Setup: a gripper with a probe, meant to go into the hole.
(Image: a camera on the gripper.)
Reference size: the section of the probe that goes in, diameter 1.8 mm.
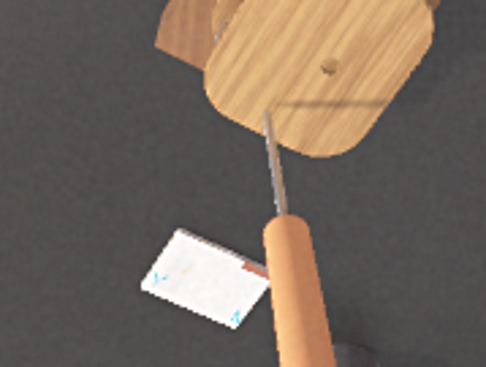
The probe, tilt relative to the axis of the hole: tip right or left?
left
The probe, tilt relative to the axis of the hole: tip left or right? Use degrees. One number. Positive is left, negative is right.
5
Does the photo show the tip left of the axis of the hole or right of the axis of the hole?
left
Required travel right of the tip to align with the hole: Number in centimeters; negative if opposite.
1.35
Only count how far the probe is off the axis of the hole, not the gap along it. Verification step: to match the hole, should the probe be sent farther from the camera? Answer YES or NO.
NO
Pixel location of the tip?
[265, 109]
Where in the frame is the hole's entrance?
[331, 66]
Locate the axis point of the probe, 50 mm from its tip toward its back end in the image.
[292, 270]
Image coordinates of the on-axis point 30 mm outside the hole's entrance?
[340, 148]
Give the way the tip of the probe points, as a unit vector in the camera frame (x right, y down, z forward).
[-0.09, -0.48, 0.87]
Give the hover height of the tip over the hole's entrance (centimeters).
0.16 cm
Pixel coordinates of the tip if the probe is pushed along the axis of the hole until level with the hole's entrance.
[266, 105]
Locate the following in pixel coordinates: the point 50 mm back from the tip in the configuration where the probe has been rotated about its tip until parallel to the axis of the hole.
[263, 271]
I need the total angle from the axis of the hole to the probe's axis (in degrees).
5°
